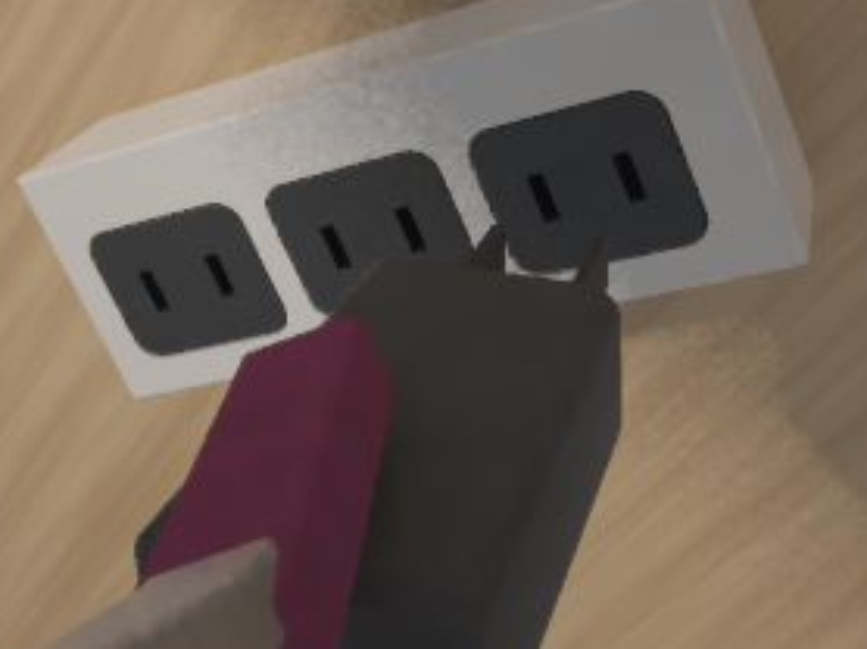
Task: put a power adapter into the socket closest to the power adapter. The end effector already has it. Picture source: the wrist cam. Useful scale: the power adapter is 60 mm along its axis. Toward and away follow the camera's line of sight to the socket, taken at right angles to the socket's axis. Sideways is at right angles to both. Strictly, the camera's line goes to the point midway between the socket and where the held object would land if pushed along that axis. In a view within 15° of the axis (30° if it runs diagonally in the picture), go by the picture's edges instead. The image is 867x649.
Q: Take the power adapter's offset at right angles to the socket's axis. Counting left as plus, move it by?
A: -1 mm

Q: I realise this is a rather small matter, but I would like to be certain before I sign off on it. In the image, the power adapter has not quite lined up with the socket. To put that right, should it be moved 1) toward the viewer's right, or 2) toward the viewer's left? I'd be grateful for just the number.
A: 1

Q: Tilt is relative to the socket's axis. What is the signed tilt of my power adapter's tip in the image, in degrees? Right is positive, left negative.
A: 4°

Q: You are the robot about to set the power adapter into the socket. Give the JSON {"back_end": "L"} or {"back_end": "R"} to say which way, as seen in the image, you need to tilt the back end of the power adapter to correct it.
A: {"back_end": "R"}

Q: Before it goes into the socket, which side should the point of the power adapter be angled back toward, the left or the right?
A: It should be angled back toward the left.

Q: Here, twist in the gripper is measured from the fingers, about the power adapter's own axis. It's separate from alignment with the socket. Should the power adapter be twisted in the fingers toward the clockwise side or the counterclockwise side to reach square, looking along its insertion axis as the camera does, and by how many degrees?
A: the counterclockwise side, 19 degrees

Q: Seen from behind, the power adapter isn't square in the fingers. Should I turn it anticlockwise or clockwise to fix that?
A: anticlockwise

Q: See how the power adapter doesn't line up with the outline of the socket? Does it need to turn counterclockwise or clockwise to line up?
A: counterclockwise

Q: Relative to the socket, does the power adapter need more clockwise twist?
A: No.

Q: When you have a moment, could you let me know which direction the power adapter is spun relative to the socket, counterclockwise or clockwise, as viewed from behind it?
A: Clockwise

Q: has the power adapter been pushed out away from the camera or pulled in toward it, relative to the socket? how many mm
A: pulled in toward the camera, 1 mm

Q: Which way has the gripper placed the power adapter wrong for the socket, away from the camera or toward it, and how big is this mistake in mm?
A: Toward the camera, 1 mm.

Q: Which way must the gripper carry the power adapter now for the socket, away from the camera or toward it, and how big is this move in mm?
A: Away from the camera, 1 mm.
